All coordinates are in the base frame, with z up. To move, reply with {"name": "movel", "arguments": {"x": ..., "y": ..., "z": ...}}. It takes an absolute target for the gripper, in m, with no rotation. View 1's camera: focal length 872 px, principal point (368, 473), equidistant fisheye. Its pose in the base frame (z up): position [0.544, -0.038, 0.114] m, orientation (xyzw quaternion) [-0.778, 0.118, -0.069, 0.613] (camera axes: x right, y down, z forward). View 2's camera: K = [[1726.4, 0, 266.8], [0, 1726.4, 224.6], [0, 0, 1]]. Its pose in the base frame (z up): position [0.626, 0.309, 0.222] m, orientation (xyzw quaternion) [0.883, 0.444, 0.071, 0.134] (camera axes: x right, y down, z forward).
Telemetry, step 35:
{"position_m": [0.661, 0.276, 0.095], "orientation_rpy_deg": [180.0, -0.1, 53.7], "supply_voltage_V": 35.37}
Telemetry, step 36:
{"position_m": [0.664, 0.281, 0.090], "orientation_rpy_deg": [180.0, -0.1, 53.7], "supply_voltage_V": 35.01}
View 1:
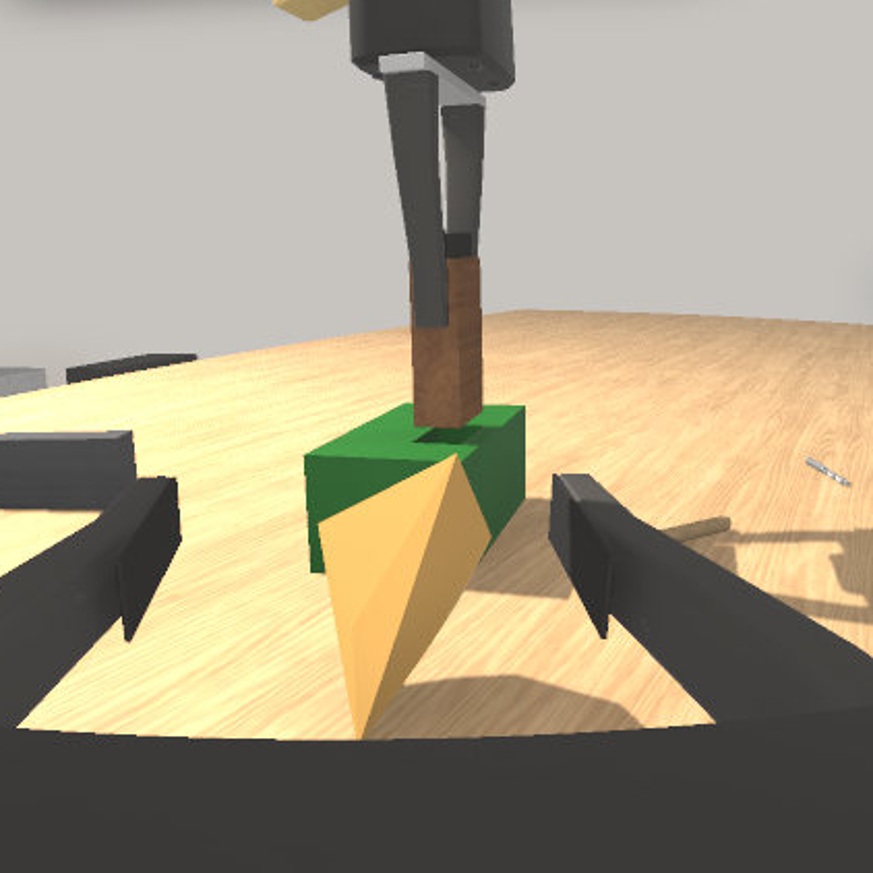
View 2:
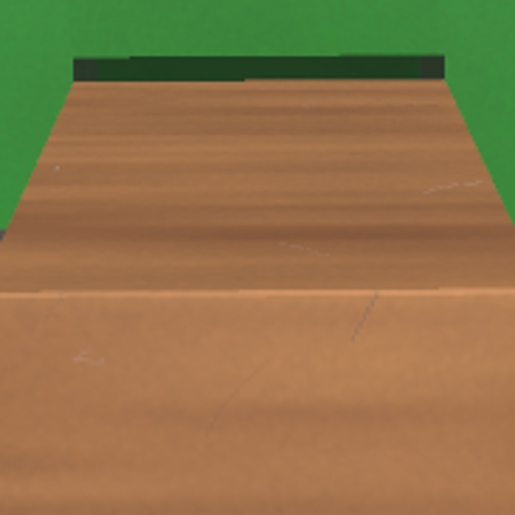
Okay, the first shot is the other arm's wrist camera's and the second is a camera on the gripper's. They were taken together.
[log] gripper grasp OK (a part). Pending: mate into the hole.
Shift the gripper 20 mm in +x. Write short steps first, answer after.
Now at [0.664, 0.281, 0.090]
Move by [0.020, 0.000, 0.000]
x: 0.664 + 0.020 = 0.684
y: 0.281 + 0.000 = 0.281
z: 0.090 + 0.000 = 0.090
Final answer: {"name": "movel", "arguments": {"x": 0.684, "y": 0.281, "z": 0.090}}
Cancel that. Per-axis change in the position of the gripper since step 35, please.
[0.003, 0.005, -0.005]
